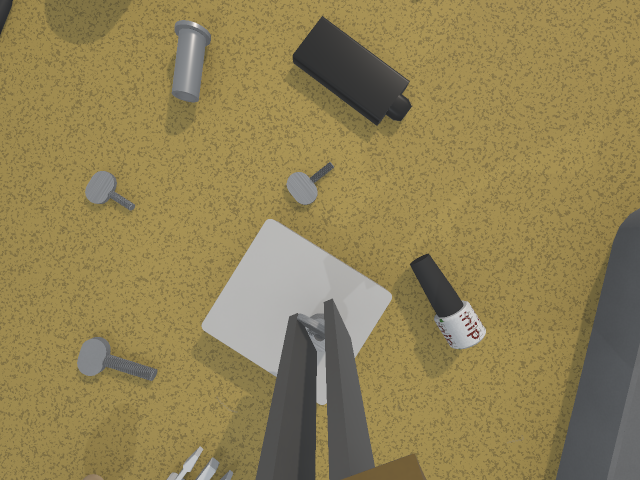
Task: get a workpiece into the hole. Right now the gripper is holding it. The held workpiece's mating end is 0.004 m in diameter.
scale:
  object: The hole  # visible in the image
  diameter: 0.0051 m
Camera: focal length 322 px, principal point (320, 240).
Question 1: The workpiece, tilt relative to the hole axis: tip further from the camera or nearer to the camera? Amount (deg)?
further, 20°

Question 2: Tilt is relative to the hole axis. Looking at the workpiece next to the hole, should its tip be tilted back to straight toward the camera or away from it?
Its tip should be tilted back toward the camera.

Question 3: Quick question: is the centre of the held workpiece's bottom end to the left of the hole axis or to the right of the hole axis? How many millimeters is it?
left, 3.8 mm

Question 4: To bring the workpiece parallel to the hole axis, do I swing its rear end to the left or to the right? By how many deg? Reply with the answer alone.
left, 7°

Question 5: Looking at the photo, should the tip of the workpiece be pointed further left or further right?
It should be pointed further right.

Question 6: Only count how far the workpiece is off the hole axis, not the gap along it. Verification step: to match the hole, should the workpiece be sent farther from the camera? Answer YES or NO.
YES

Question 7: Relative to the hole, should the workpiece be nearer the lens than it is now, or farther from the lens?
Farther

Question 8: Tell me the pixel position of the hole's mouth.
(319, 335)

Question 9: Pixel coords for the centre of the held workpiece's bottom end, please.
(311, 330)

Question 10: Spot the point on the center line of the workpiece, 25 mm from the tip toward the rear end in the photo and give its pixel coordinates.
(319, 327)

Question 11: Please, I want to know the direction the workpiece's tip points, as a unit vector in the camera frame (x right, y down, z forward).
[-0.14, 0.32, 0.94]

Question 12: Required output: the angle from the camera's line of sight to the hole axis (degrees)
16°

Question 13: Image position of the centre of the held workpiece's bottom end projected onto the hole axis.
(319, 335)

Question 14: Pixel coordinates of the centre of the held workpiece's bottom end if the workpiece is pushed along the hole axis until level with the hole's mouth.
(311, 330)
